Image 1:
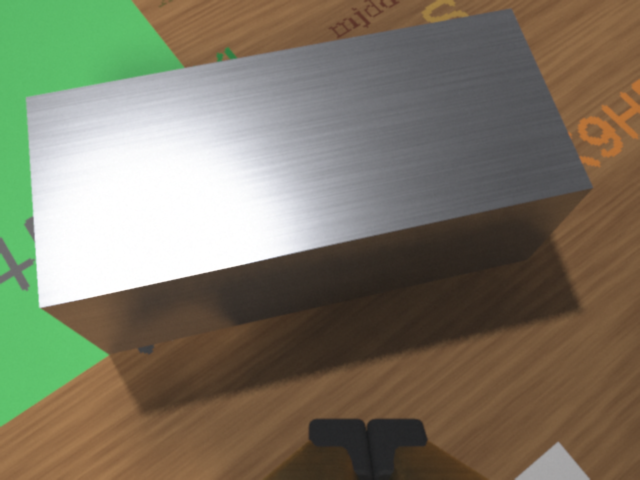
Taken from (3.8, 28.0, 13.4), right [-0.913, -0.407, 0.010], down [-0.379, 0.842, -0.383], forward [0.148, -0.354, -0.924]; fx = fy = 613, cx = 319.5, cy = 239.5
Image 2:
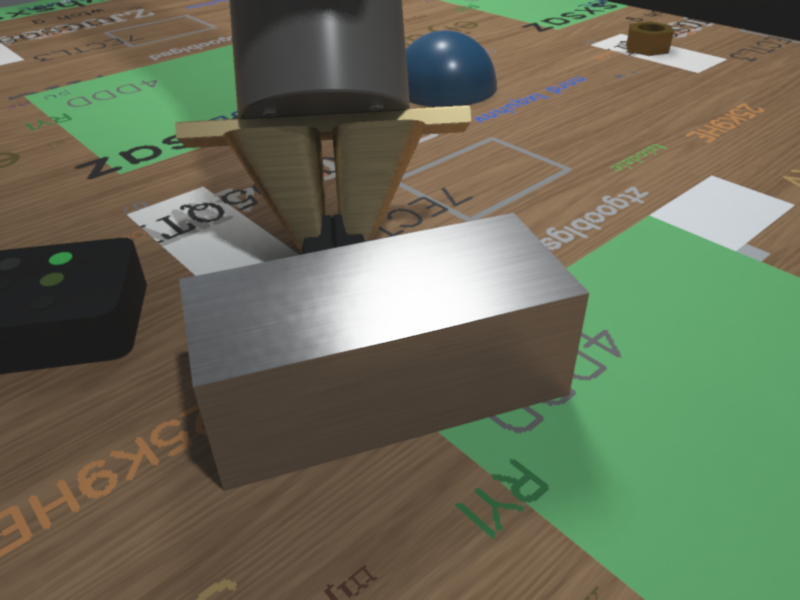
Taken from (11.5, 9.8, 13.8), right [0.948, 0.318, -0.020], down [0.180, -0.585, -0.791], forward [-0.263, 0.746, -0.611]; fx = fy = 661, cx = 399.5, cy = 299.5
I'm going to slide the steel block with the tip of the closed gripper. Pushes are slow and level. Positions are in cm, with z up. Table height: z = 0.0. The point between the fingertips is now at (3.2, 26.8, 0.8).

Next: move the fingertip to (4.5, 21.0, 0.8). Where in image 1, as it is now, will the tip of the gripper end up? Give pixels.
(410, 181)

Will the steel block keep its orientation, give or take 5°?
No.
